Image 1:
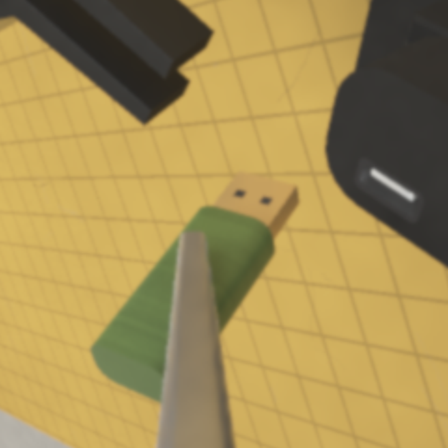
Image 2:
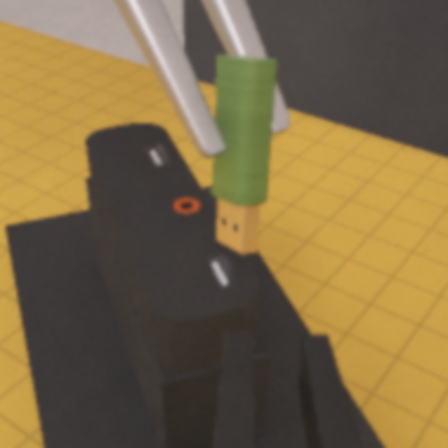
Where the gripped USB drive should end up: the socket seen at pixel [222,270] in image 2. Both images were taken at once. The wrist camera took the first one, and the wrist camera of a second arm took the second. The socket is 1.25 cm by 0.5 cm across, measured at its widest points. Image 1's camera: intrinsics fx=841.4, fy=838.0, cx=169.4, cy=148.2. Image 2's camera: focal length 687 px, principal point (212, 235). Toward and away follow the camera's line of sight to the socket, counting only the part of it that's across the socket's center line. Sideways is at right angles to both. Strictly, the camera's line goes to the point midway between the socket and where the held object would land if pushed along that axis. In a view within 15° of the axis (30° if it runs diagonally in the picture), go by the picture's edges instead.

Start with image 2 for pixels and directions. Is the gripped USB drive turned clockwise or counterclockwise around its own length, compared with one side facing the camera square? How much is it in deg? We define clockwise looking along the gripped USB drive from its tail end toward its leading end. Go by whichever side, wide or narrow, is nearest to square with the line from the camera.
counterclockwise, 34°
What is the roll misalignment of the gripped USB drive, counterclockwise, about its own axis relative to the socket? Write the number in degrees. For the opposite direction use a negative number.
11
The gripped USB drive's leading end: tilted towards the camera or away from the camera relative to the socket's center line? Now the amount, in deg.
towards, 19°
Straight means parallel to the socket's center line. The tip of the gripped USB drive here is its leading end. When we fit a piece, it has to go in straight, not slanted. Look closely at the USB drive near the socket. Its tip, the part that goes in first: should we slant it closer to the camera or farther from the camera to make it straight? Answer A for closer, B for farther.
B
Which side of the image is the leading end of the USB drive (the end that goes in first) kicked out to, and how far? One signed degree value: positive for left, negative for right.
2°
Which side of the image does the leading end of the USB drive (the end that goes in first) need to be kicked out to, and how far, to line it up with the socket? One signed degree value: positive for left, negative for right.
-2°
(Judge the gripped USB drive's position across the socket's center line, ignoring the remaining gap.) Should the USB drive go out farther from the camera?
Yes
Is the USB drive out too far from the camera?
No
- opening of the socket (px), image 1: (388, 189)
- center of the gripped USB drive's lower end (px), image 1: (269, 186)
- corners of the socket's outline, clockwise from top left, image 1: (364, 162), (418, 197), (412, 217), (359, 182)
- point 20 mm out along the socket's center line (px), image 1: (317, 234)
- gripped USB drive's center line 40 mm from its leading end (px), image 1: (149, 350)
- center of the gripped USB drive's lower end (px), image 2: (236, 245)
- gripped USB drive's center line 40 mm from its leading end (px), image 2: (245, 80)
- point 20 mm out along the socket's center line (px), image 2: (223, 211)
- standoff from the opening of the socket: 18.5 mm
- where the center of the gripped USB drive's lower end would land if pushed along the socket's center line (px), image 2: (235, 301)
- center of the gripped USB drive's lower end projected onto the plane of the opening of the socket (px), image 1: (335, 149)
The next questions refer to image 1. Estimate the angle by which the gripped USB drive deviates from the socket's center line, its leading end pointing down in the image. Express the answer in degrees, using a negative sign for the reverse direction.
-19
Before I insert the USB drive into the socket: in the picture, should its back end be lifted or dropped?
Lifted
